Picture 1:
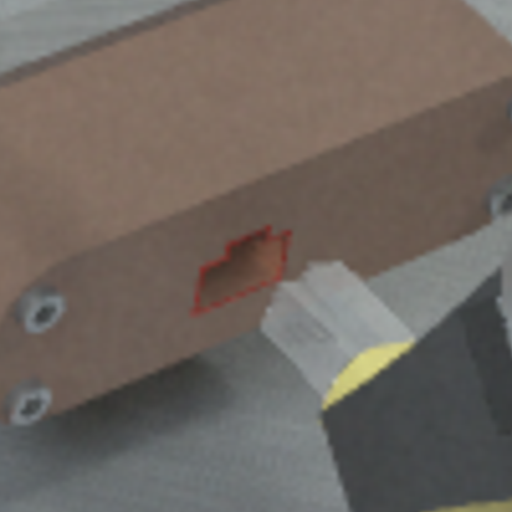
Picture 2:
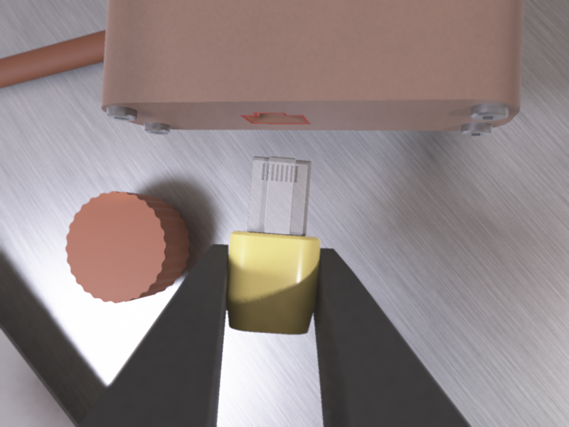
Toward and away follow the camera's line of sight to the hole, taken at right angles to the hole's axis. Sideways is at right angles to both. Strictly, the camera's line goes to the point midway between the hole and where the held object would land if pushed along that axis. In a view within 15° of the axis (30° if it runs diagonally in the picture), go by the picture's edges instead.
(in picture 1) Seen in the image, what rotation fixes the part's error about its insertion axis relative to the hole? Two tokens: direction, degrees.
anticlockwise 17
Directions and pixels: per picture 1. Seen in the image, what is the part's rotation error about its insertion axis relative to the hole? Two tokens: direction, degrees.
clockwise 17
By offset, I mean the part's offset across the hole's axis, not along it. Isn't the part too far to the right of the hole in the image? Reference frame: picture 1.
Yes
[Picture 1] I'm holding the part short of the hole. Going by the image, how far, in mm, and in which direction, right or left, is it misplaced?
3 mm, right
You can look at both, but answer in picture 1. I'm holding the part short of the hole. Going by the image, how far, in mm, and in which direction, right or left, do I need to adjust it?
3 mm, left
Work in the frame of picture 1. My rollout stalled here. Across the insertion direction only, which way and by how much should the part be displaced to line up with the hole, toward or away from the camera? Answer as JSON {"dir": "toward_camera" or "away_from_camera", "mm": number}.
{"dir": "away_from_camera", "mm": 1}
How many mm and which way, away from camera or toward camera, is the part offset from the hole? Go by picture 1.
1 mm toward the camera.
